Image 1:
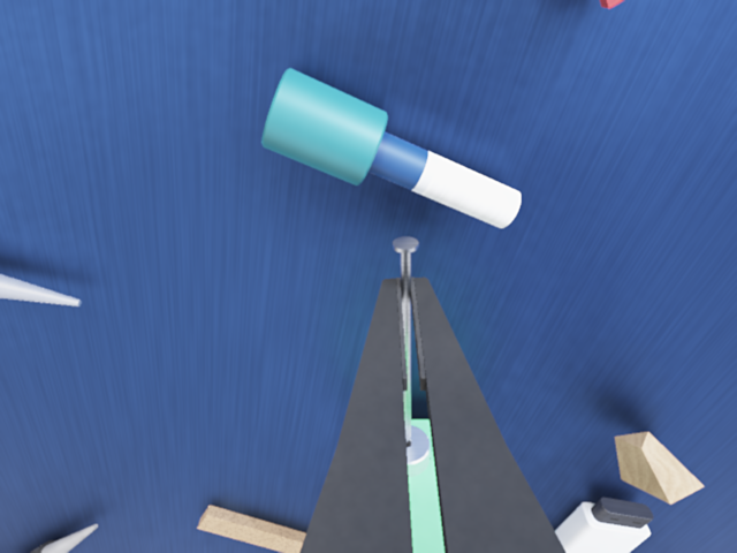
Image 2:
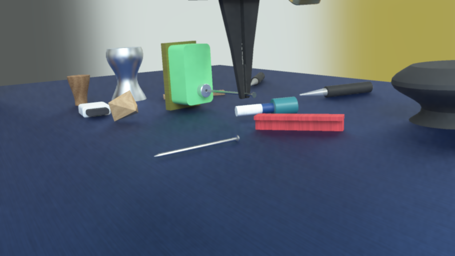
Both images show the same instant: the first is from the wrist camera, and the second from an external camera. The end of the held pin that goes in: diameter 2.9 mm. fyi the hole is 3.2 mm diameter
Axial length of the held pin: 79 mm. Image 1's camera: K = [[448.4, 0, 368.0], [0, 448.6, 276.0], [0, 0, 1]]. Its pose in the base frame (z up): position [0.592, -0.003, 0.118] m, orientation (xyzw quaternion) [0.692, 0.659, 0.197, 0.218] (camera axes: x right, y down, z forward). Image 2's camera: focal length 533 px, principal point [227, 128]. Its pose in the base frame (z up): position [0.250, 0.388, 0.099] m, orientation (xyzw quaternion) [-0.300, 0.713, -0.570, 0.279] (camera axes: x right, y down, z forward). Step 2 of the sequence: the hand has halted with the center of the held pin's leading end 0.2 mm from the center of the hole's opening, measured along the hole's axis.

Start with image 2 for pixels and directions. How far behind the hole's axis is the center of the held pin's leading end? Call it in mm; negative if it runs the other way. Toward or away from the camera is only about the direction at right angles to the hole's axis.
0.0
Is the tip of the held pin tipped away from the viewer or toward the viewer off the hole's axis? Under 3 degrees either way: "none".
none
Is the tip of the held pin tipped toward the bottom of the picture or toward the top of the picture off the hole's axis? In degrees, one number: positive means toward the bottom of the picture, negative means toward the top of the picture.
0
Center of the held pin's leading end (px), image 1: [407, 442]
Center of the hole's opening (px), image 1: [407, 442]
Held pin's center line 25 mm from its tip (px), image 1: [406, 392]
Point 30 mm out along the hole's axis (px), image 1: [406, 381]
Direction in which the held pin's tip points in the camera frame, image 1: [0.05, 0.83, 0.56]
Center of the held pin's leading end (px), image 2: [206, 90]
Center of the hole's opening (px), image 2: [206, 90]
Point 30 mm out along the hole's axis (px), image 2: [223, 92]
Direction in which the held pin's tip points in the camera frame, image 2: [-0.66, -0.11, 0.74]
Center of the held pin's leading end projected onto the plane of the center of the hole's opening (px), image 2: [206, 90]
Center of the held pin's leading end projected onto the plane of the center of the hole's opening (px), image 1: [407, 443]
